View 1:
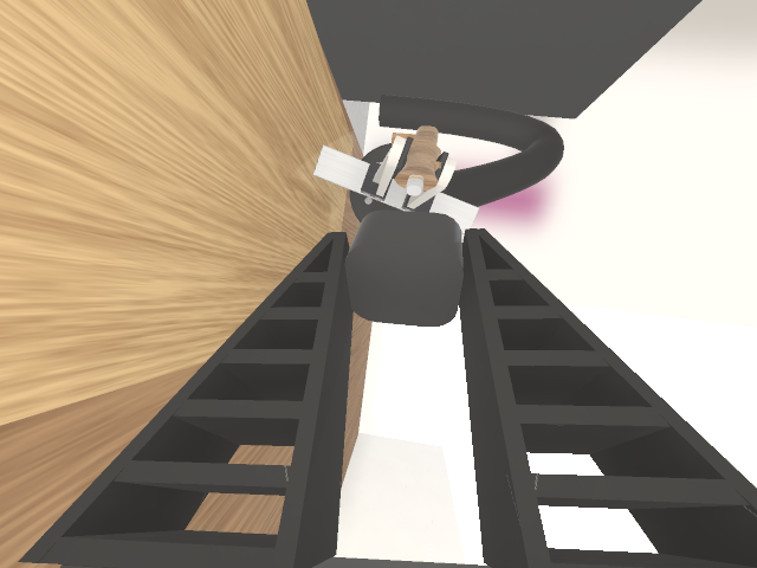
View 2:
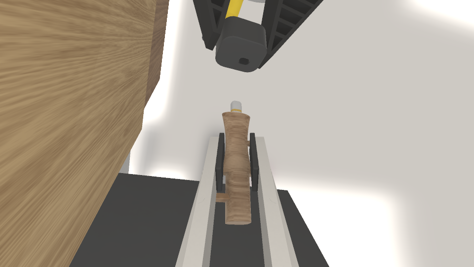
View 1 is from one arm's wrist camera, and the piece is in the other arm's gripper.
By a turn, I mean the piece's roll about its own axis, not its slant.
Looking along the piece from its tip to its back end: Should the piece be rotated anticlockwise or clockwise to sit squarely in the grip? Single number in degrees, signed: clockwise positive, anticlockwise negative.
17.7
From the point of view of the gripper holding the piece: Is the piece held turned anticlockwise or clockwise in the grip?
Clockwise
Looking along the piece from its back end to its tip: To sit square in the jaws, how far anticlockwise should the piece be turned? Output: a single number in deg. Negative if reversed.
17.7
